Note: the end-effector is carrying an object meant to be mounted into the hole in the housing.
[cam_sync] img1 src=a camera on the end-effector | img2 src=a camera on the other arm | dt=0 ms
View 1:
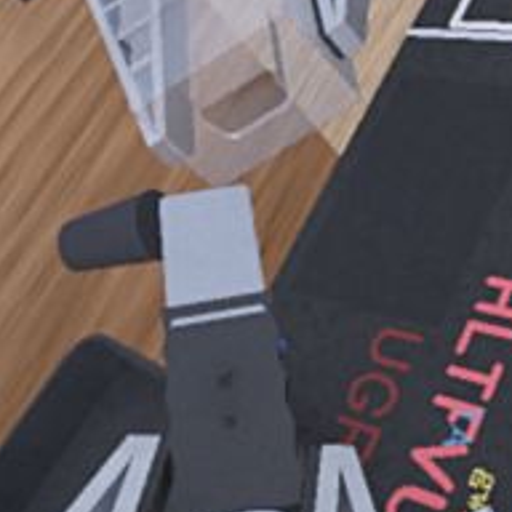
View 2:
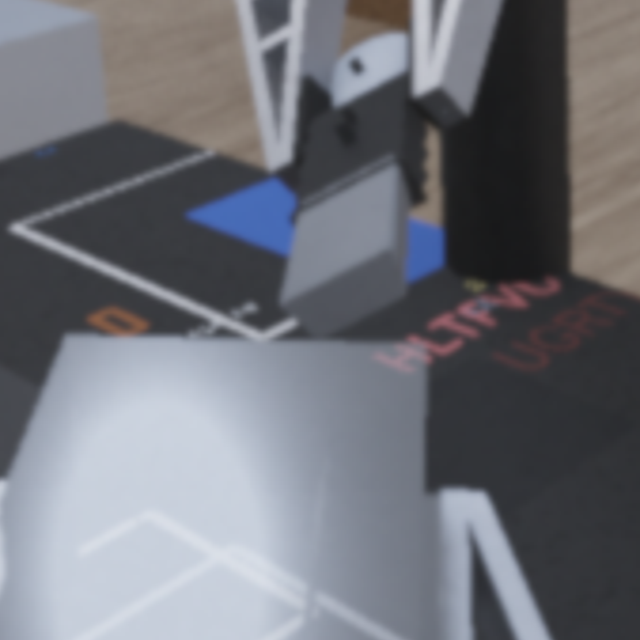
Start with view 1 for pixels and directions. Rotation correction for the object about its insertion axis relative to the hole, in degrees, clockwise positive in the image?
-31

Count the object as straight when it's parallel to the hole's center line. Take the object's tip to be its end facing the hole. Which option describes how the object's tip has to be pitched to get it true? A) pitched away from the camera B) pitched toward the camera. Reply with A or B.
A

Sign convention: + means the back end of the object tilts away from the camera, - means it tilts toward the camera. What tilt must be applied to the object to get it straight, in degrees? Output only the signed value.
-3

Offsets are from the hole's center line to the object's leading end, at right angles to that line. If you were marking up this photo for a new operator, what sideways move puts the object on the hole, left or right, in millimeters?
Right, 7.4 mm

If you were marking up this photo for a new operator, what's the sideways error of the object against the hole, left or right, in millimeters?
Left, 7.4 mm

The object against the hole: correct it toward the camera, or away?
toward the camera
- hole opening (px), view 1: (248, 106)
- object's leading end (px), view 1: (205, 203)
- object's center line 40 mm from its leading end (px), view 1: (234, 448)
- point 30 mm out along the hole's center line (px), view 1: (263, 238)
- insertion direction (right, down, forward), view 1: [-0.16, -0.56, 0.81]
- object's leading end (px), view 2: (348, 297)
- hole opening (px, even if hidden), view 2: (249, 450)
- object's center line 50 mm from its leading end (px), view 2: (370, 110)
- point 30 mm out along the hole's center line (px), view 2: (283, 266)
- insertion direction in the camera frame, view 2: [0.00, 0.33, -0.94]
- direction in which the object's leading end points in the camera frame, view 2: [0.00, 0.27, -0.96]
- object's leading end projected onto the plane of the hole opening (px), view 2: (334, 424)
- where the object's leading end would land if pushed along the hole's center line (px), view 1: (201, 119)
